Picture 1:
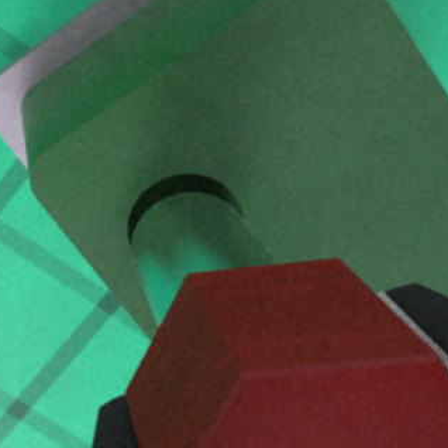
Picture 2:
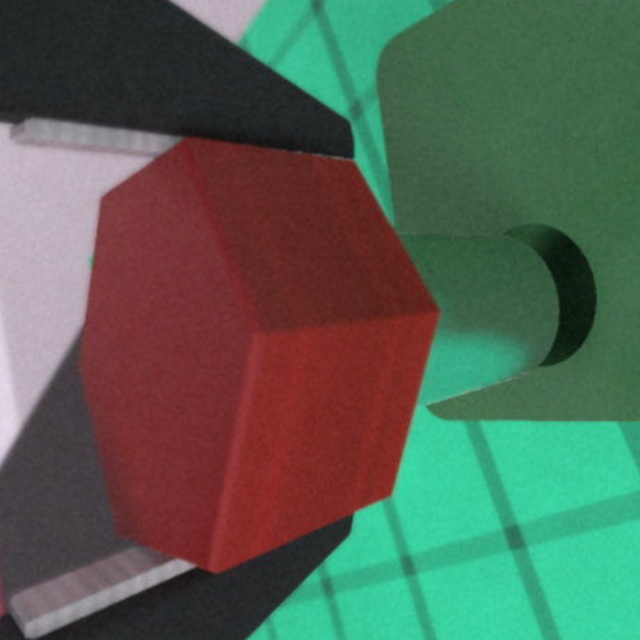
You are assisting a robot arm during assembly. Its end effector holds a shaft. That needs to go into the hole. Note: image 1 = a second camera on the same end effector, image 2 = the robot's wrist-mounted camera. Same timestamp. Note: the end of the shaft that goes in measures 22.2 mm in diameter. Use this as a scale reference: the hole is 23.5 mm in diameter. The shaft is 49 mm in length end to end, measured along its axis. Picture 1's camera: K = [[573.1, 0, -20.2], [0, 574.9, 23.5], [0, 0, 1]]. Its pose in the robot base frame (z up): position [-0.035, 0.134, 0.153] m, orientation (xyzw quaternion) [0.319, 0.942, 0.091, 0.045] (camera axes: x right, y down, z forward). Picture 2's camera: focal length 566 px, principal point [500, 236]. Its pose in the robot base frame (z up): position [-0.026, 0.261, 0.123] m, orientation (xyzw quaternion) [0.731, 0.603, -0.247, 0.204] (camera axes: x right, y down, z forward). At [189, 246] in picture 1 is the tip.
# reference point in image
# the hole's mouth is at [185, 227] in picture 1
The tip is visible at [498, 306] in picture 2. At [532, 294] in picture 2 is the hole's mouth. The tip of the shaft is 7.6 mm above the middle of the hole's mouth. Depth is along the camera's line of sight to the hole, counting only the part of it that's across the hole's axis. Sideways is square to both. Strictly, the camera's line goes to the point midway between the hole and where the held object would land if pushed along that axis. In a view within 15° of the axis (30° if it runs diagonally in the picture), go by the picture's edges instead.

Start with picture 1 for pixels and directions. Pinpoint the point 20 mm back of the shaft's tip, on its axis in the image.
[232, 318]
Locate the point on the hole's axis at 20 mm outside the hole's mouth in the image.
[223, 292]
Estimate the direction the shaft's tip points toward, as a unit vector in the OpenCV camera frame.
[0.03, -0.17, 0.98]
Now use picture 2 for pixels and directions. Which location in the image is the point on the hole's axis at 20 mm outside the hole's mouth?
[450, 306]
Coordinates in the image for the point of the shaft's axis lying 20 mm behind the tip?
[399, 319]
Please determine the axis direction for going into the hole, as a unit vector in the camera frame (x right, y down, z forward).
[0.61, 0.00, 0.80]
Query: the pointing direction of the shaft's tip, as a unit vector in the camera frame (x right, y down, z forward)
[0.63, 0.01, 0.78]
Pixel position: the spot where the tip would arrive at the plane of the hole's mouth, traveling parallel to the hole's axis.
[526, 301]
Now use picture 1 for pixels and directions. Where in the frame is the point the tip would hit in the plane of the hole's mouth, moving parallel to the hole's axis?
[177, 225]
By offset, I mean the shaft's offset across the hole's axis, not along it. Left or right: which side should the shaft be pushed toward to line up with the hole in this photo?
right
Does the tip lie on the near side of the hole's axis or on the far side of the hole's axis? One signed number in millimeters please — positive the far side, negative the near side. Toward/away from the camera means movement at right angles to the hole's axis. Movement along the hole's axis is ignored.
-1.3
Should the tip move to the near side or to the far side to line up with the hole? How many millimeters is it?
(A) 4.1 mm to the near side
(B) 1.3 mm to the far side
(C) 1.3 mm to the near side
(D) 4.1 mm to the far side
B
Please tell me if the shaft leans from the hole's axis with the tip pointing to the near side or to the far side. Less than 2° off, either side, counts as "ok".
ok
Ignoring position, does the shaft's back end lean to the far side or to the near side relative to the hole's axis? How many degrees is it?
1° to the near side
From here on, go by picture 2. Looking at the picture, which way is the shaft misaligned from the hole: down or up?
Down
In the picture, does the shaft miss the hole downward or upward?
It misses downward in the picture.
